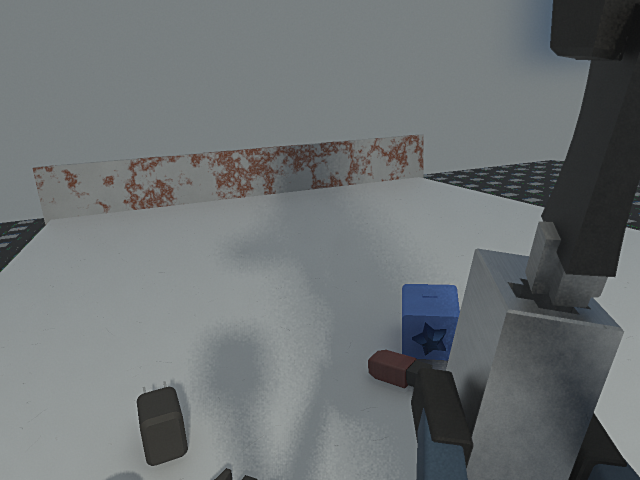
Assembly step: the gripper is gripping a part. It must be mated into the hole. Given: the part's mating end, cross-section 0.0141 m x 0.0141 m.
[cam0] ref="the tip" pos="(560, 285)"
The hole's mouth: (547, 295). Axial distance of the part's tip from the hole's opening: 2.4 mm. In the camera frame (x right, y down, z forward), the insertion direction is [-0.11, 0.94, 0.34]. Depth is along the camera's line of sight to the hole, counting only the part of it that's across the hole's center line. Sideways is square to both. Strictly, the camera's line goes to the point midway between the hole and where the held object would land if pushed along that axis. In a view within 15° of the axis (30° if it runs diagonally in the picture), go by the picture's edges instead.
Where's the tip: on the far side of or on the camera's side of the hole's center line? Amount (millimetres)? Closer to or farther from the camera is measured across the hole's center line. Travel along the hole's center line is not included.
Far side, 1.6 mm
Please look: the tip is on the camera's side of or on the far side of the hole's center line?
Far side
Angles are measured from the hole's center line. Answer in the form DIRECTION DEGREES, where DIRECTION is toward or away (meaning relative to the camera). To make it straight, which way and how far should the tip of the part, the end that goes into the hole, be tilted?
toward 18
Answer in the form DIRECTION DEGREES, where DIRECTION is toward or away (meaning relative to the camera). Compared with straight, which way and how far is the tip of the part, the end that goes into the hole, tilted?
away 18
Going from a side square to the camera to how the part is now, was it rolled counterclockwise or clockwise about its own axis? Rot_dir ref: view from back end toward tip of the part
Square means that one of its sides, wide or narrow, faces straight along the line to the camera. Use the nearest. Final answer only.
Counterclockwise
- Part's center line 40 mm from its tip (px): (618, 110)
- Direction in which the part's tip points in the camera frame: [0.04, 0.82, 0.57]
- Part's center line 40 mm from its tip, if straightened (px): (619, 100)
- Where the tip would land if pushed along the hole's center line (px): (557, 295)
